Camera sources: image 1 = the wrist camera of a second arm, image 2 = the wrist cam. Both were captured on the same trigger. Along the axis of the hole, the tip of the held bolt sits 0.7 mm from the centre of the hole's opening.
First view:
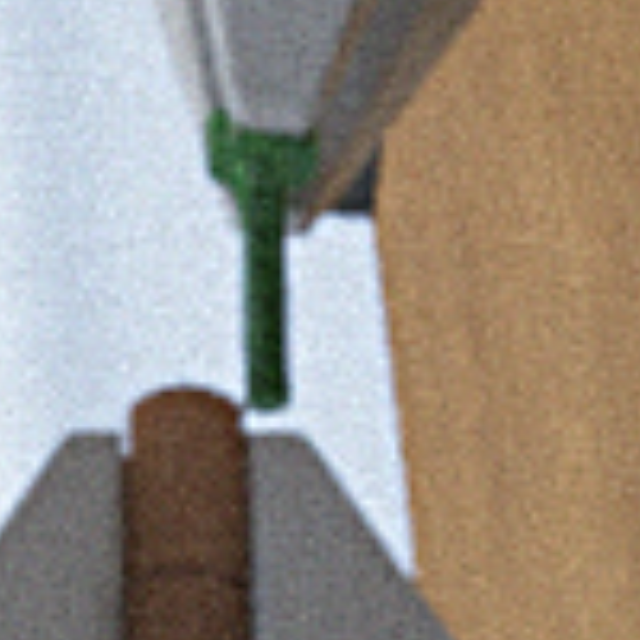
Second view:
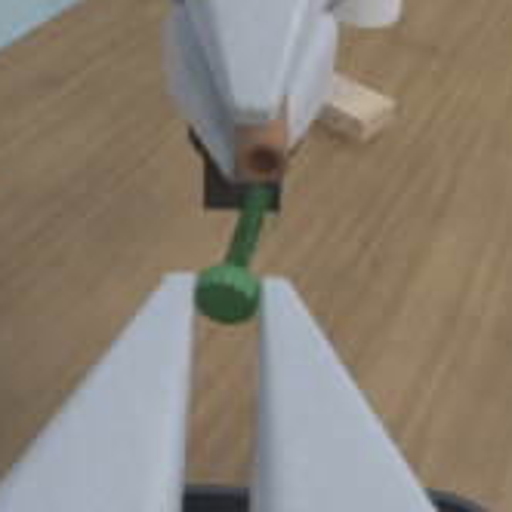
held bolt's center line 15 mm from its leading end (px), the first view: (263, 231)
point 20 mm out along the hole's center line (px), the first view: (185, 213)
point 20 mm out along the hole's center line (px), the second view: (260, 253)
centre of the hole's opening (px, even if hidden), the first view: (185, 414)
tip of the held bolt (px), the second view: (258, 194)
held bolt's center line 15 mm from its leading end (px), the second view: (238, 258)
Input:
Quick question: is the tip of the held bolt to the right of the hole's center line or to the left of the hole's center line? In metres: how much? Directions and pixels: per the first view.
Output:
right, 0.0062 m
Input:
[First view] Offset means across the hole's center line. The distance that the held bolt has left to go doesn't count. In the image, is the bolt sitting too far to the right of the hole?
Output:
Yes
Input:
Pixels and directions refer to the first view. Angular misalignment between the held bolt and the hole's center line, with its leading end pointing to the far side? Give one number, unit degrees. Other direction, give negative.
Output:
+12
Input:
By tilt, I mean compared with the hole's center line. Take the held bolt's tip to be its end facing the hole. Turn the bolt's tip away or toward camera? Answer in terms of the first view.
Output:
toward
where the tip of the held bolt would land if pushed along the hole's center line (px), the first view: (268, 413)
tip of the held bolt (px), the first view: (268, 406)
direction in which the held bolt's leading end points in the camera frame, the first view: [0.00, 0.87, -0.50]
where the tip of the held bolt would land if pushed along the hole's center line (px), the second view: (258, 192)
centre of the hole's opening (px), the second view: (261, 164)
